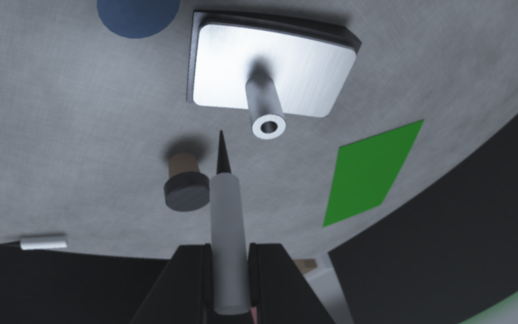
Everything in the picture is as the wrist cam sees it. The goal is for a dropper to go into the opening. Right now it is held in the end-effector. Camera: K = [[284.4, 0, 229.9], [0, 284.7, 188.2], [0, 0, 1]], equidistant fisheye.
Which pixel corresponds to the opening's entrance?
(269, 127)
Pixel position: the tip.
(221, 131)
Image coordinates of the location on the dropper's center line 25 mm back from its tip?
(224, 174)
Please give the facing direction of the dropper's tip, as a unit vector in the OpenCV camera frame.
[-0.06, -0.82, 0.57]
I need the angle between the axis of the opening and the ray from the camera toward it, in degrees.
44.7
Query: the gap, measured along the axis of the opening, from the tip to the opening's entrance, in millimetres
0
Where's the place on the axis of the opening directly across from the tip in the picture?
(269, 127)
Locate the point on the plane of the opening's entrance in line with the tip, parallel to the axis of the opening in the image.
(221, 130)
